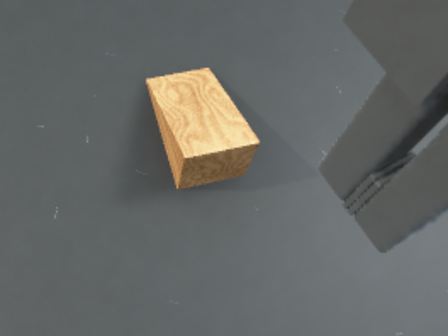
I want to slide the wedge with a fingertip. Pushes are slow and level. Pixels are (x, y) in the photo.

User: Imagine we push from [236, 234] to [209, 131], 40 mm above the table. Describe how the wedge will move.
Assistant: It slides along with almost no turn.

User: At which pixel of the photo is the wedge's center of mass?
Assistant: [201, 131]

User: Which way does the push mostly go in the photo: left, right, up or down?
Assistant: up
